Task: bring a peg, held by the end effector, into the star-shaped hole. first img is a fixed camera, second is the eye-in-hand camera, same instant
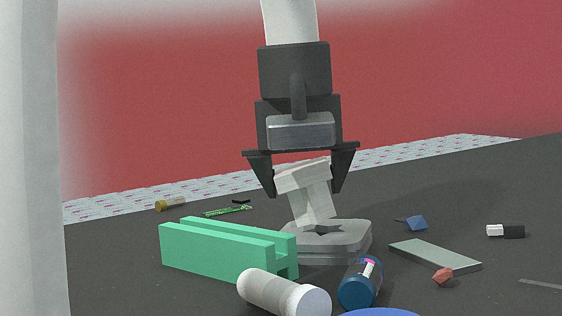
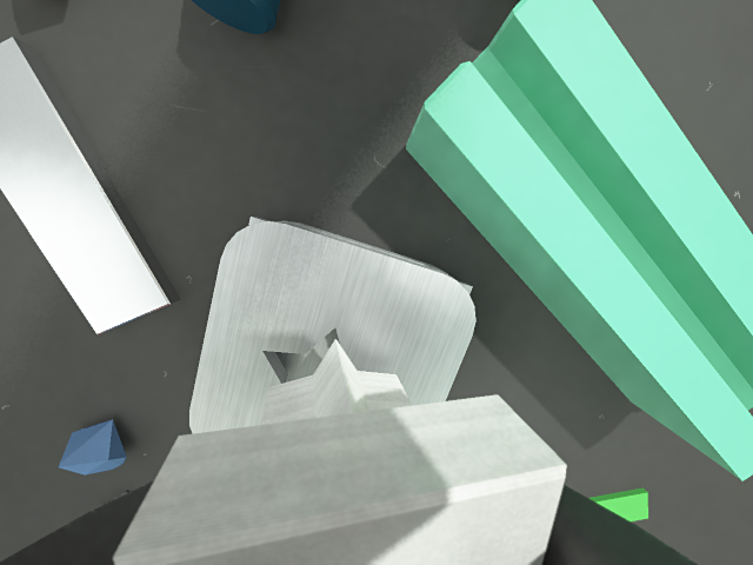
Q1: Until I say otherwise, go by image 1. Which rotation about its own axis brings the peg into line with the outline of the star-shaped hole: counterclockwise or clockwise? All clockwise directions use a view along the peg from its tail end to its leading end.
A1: clockwise

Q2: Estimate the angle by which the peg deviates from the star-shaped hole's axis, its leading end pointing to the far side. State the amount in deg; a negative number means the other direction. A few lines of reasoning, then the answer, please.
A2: If it were straight, the peg would be seen about 76° from end-on
It's seen about 79° from end-on
Its tail end leans 79 - 76 = 3° to the far side, so its leading end points to the near side
=> -3

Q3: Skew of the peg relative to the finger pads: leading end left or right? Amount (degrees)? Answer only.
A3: right, 13°

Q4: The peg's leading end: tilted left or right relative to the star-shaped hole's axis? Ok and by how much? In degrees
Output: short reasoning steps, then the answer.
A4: Leading end at (316, 220)
50 mm back along its center line: (302, 172)
If it were straight, that would be at (313, 171)
The difference has a component of 11.3 px left
At about 1.01 px/mm, that's 11.3 / 1.01 = 11.2 mm
Its tail end leans asin(11.2 / 50) = 13° that way, so its leading end points right
=> right, 13°

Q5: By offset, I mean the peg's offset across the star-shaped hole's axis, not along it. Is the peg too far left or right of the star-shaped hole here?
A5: left

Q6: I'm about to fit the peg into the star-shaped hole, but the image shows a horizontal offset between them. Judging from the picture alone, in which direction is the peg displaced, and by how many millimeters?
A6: Left, 7.7 mm.

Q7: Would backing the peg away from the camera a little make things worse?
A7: No

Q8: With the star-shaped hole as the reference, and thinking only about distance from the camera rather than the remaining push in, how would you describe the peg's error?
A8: Closer to the camera than the target
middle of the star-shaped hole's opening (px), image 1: (325, 229)
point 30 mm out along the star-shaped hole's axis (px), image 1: (323, 200)
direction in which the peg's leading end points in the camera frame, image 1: [0.30, 0.95, 0.10]
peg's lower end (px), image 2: (335, 398)
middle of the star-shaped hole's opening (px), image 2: (317, 385)
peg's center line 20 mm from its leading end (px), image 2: (342, 447)
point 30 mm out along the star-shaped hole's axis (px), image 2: (296, 449)
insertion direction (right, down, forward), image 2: [-0.01, -0.21, 0.98]
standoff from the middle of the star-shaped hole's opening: 10.8 mm
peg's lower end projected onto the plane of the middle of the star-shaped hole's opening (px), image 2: (339, 380)
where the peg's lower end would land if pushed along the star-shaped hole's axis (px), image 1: (317, 230)

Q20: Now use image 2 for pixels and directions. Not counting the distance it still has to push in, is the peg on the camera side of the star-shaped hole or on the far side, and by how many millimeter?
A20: On the camera side, 3.9 mm.

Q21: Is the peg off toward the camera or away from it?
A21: toward
